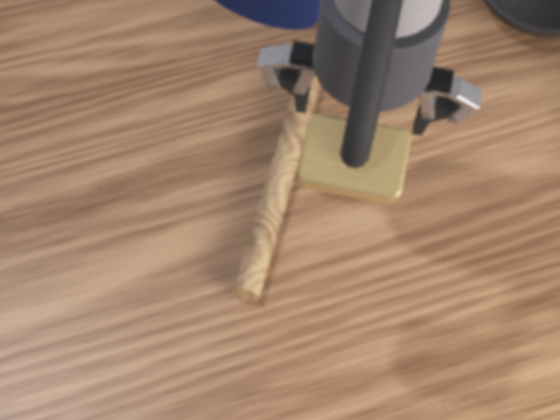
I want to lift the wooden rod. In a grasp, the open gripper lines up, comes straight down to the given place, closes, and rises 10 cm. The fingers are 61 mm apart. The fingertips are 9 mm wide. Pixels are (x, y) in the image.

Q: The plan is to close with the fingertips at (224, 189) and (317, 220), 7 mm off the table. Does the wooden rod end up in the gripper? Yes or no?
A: Yes
